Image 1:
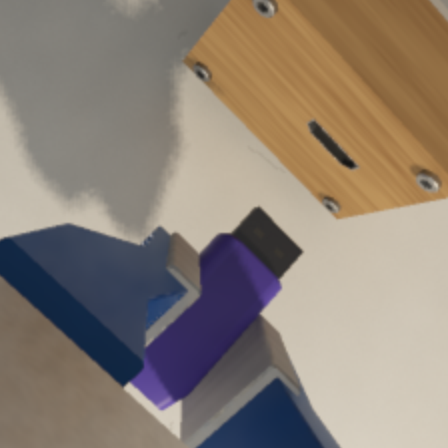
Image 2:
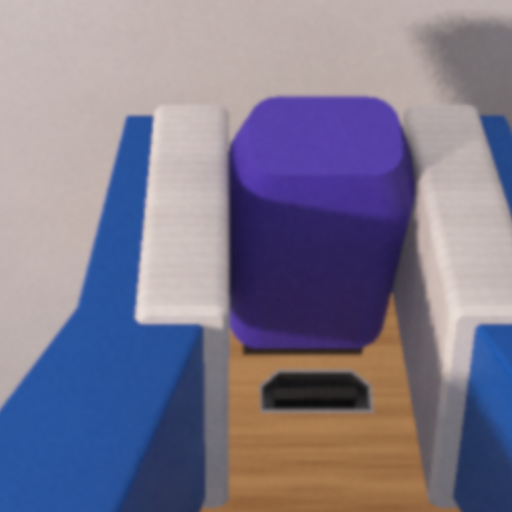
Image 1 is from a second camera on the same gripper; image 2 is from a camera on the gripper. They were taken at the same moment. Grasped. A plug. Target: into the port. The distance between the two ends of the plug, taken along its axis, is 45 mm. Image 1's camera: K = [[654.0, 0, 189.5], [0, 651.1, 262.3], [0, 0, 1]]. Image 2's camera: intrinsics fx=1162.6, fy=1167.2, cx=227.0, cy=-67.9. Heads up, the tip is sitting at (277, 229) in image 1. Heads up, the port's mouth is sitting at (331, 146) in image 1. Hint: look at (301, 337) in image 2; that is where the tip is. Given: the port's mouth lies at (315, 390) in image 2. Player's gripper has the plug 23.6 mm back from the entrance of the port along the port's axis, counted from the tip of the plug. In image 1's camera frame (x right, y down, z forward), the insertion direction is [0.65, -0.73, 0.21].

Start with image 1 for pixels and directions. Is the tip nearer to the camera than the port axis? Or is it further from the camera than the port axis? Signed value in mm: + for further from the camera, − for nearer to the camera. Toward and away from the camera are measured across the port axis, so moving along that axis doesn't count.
-1.2

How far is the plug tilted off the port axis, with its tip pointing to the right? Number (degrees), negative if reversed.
1
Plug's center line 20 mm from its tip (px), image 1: (216, 297)
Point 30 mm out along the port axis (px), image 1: (246, 242)
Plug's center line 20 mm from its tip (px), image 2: (310, 260)
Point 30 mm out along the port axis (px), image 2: (326, 299)
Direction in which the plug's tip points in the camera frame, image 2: [0.00, 0.67, 0.75]
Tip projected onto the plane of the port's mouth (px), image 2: (295, 405)
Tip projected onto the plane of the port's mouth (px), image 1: (343, 153)

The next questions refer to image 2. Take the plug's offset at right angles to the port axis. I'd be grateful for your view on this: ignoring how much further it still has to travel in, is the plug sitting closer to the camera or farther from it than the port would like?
closer

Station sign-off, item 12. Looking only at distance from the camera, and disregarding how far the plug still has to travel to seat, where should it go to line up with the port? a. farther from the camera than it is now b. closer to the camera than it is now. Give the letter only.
a
